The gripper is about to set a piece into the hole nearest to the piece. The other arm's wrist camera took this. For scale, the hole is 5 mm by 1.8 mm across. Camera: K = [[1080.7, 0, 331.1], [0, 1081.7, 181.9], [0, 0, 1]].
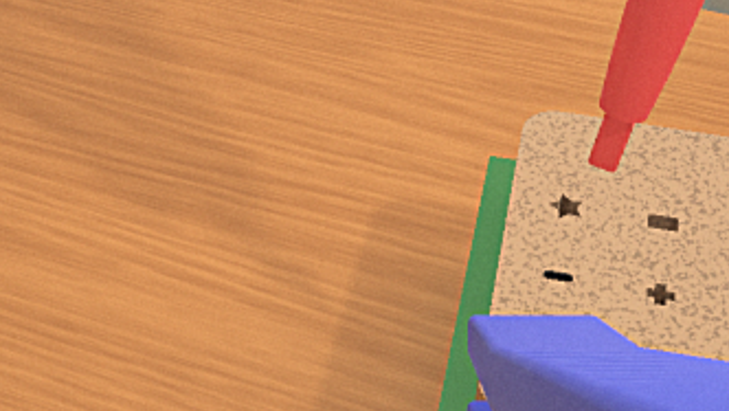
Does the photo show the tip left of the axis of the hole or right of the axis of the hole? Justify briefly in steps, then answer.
Tip at [601, 166], hole at [558, 276]
Gap along the axis ≈ 28.7 mm
Pushed straight in, it lands at [573, 283]
Its miss has a component of 16.8 px right
Scale that way ≈ 5.86 px/mm
Offset = 16.8 / 5.86 = 2.9 mm
Answer: right
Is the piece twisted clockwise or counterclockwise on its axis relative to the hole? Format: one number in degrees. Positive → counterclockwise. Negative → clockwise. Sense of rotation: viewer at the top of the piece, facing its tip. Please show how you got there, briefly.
Across its tip, its midline runs from [587, 160] to [615, 171]
Matched to the hole, that would run from [587, 162] to [616, 169]
So it's rolled about 12° clockwise
Answer: -12
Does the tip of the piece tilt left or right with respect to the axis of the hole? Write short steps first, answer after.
Tip at [601, 166]
20 mm back along its center line: [639, 65]
If it were straight, that would be at [625, 65]
The difference has a component of 13.9 px right
At about 7.22 px/mm, that's 13.9 / 7.22 = 1.9 mm
Its top leans asin(1.9 / 20) = 5° that way, so its tip points left
Answer: left
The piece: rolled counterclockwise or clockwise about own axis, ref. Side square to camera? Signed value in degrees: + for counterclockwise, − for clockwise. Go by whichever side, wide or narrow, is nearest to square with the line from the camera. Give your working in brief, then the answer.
Across its tip, its midline runs from [587, 160] to [615, 171]
Square to the camera, that would run from [587, 161] to [615, 171]
So it's rolled about 2° clockwise
Answer: -2
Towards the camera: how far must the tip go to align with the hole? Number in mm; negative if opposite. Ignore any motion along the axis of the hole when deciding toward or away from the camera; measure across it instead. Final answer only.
-0.8
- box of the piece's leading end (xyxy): [587, 159, 616, 173]
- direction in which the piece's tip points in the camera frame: [-0.10, 0.71, 0.70]
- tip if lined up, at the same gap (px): [584, 158]
